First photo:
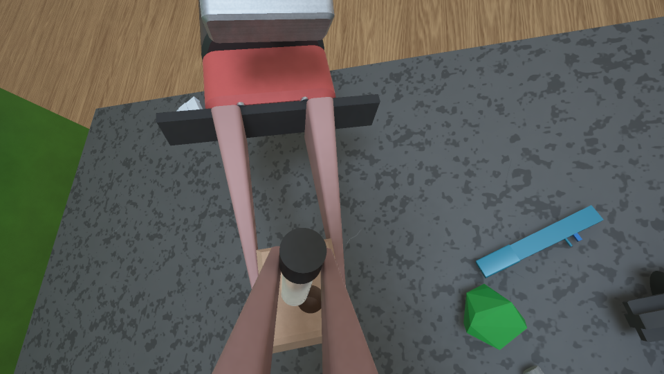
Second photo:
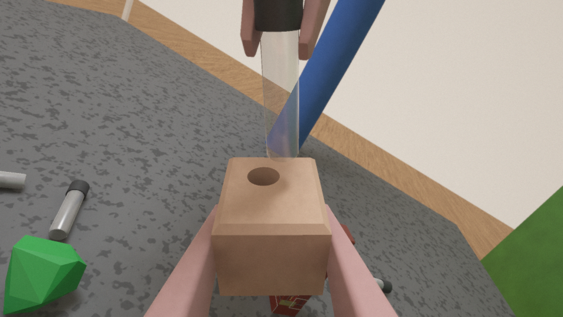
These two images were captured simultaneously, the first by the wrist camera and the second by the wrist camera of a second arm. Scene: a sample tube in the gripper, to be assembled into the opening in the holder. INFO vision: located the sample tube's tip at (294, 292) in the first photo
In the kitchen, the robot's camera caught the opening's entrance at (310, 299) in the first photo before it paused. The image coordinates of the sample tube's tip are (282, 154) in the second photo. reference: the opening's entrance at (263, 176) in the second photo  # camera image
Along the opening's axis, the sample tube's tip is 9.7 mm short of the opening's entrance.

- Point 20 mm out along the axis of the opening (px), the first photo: (312, 286)
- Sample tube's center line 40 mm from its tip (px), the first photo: (301, 260)
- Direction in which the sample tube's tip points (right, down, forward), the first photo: [-0.13, 0.49, 0.86]
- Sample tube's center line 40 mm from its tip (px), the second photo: (279, 22)
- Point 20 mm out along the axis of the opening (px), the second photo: (262, 124)
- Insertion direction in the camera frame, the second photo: [-0.02, 0.85, 0.53]
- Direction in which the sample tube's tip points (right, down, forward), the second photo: [0.03, 0.85, 0.52]
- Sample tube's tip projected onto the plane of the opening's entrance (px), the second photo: (282, 178)
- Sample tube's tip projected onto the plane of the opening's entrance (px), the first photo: (294, 298)
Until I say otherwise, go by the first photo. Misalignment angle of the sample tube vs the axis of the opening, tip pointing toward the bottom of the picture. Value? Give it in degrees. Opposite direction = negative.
-0.4
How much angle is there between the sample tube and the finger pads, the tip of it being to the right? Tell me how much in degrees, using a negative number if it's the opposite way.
-2.9
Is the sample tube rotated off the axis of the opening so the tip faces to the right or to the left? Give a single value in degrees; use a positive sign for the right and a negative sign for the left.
-2.8
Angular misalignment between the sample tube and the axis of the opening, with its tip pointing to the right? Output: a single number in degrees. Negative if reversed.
-2.8
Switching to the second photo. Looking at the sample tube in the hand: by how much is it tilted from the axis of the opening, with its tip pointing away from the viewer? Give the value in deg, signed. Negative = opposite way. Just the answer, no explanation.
-0.9
